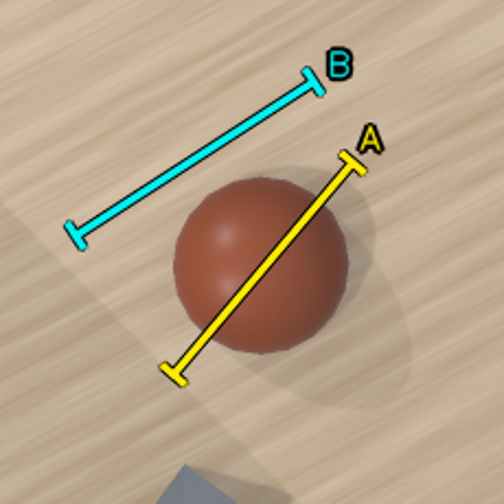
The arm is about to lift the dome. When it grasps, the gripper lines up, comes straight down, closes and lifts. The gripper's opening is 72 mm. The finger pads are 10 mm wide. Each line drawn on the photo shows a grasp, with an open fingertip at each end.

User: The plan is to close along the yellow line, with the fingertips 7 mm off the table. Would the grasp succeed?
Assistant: Yes
